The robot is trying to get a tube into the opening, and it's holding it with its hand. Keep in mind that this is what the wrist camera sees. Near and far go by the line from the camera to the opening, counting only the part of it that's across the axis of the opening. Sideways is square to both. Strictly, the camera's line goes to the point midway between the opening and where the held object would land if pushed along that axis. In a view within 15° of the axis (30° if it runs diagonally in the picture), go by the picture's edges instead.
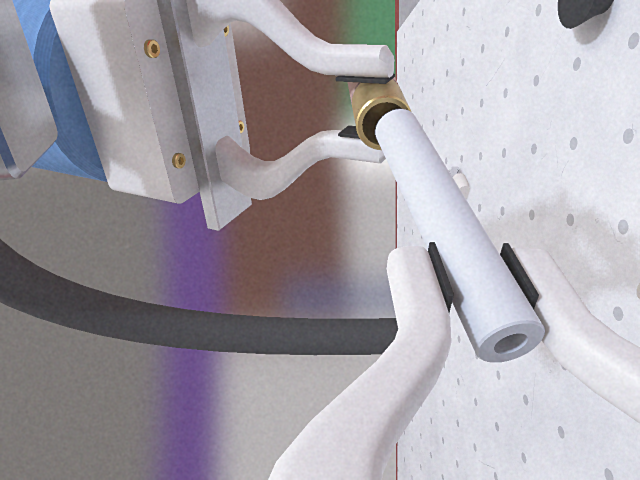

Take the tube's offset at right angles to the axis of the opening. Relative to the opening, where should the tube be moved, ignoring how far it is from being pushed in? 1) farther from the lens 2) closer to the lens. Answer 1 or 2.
2

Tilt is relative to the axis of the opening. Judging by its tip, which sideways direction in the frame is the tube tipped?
Left

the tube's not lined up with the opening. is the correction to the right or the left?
to the left

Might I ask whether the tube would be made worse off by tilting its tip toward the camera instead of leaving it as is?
Yes

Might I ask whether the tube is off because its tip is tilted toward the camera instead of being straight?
Yes
